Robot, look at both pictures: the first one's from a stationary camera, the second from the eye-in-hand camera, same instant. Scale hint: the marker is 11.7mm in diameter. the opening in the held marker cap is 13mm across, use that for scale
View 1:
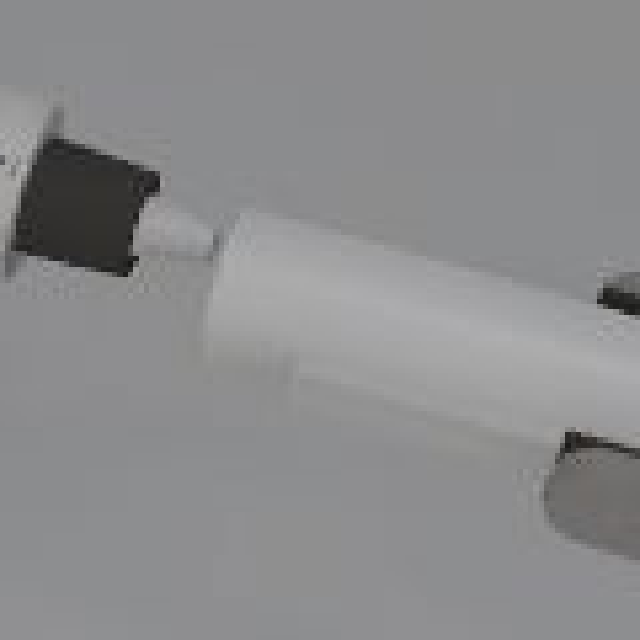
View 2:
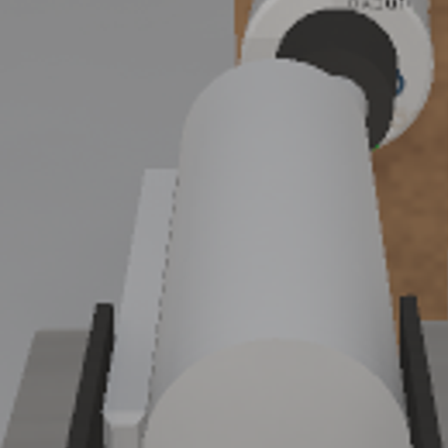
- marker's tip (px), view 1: (214,246)
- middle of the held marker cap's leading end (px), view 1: (216,284)
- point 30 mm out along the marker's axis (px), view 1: (530,340)
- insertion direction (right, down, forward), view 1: [-0.91, -0.30, 0.28]
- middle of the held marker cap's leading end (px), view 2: (275,144)
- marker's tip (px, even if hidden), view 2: (331,137)
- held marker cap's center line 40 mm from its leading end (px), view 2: (276,429)
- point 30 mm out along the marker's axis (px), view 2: (320,307)
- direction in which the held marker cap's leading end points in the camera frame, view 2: [-0.02, -0.26, 0.97]
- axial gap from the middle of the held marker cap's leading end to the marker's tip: 1.6 mm
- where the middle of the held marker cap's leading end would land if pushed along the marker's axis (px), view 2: (276,137)
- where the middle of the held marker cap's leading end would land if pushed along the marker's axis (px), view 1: (199,279)

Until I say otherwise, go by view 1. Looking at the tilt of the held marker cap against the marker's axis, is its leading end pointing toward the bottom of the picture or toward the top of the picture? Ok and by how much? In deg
down, 1 degree

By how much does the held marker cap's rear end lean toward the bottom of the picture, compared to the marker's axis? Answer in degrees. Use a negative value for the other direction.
-1

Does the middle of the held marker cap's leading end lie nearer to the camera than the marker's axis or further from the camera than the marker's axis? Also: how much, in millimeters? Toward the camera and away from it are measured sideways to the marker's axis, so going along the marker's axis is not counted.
nearer, 3.2 mm

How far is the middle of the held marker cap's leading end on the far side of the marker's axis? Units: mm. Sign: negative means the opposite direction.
-3.2

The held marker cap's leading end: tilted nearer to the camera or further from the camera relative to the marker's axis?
nearer

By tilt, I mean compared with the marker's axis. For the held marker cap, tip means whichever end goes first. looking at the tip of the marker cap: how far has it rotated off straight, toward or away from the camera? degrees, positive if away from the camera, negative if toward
-4°

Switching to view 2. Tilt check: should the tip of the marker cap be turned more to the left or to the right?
right

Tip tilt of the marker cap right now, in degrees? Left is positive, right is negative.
+4°
